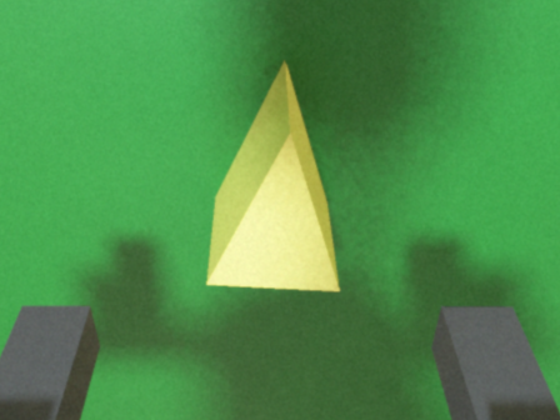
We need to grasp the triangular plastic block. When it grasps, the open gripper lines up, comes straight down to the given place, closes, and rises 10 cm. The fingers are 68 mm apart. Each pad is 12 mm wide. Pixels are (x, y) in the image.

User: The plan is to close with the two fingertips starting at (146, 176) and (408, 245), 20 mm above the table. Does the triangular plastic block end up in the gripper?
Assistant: Yes.
